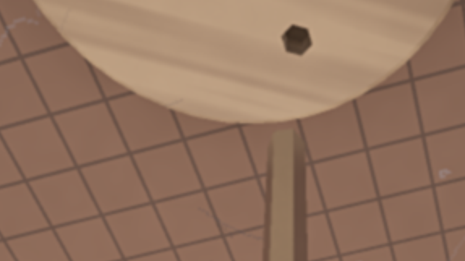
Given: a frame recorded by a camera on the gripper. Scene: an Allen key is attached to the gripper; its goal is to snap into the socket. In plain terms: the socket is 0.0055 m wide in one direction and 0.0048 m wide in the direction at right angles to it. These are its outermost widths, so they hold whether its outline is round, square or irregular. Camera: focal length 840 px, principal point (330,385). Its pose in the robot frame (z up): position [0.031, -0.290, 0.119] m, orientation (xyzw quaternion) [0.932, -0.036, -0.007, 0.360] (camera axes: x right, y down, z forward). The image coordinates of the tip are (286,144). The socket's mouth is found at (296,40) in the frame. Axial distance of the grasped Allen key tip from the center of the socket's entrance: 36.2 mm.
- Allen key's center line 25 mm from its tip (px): (285,244)
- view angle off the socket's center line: 20°
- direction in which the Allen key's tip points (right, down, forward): [-0.03, -0.68, 0.74]
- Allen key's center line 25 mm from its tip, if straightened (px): (280,243)
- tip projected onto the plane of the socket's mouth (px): (292,46)

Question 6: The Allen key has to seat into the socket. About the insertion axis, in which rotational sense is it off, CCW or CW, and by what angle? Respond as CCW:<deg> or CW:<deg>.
CCW:22

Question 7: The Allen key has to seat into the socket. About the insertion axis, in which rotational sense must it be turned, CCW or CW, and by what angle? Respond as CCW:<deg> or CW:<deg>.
CW:22

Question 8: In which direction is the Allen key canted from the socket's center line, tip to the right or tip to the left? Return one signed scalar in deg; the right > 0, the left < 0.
-1

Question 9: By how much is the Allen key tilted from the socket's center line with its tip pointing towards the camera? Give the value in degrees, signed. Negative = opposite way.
0

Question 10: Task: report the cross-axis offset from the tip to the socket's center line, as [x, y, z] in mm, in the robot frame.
[0.9, 0.9, 0.0]

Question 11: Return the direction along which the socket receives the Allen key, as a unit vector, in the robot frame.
[0.00, 0.00, -1.00]

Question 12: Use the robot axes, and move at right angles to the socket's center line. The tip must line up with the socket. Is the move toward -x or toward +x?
+x

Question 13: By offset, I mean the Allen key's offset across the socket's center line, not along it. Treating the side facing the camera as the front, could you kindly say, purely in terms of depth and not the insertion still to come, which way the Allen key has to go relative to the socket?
Toward the front

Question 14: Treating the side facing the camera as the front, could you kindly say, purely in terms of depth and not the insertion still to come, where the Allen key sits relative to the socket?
Behind it

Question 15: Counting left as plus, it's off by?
0.8 mm

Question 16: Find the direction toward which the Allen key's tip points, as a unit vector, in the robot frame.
[-0.02, 0.01, -1.00]
